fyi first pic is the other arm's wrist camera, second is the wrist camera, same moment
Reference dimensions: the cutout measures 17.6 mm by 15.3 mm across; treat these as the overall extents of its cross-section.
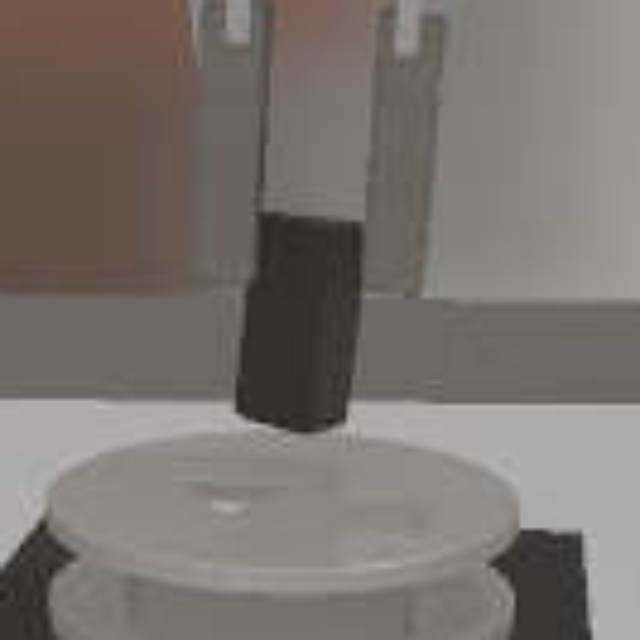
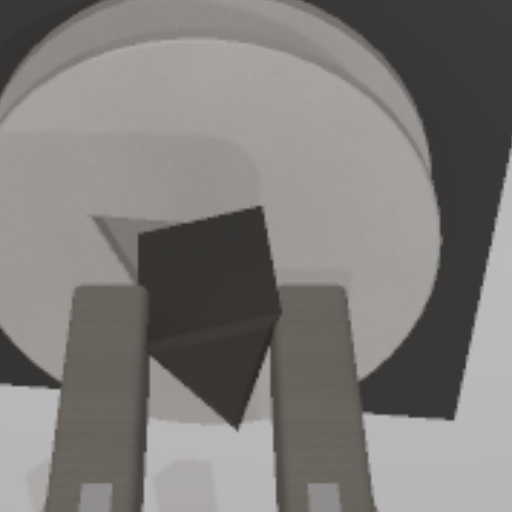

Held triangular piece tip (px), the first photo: (296, 427)
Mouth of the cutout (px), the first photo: (234, 491)
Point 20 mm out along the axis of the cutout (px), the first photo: (235, 354)
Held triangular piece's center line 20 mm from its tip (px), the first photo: (312, 289)
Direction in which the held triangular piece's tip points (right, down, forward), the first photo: [-0.12, 0.97, 0.23]
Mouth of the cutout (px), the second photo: (151, 250)
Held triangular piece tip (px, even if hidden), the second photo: (208, 247)
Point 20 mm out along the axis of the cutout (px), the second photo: (139, 339)
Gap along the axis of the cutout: 8 mm
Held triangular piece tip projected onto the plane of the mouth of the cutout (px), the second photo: (210, 214)
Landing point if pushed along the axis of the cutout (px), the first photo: (295, 480)
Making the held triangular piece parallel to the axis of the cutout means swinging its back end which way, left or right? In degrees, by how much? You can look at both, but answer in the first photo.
5.7° left
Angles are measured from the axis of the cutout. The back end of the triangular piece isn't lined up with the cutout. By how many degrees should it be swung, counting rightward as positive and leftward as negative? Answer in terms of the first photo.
-5.7°
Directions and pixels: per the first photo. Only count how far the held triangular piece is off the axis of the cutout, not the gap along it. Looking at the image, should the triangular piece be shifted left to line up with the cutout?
Yes
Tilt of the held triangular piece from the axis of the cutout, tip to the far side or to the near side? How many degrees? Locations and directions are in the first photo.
7.9° to the near side
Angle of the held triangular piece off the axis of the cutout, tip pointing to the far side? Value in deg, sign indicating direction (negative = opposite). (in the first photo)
-7.9
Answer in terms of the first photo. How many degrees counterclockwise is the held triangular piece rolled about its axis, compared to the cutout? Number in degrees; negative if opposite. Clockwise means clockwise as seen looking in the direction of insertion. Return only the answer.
17.0
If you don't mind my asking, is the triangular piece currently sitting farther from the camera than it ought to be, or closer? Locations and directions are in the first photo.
farther
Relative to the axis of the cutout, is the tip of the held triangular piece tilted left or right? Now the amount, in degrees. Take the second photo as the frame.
4.4° left
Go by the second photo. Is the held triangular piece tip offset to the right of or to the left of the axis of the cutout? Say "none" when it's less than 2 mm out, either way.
Right
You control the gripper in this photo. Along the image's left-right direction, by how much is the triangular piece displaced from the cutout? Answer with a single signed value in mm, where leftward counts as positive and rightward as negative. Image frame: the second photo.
-8 mm
